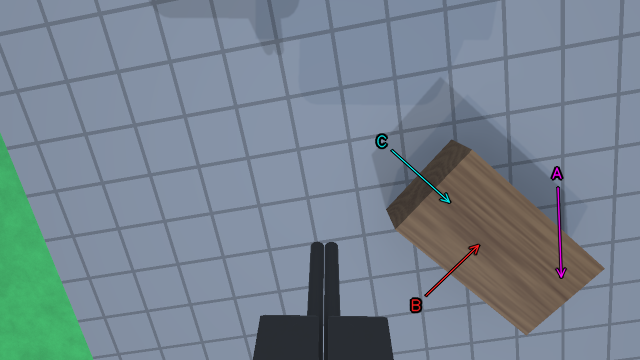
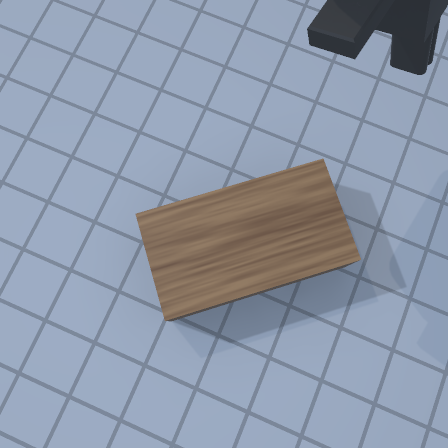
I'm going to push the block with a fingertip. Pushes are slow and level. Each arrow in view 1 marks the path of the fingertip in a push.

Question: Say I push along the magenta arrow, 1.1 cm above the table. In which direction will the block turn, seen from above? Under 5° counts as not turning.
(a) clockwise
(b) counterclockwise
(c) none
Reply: a
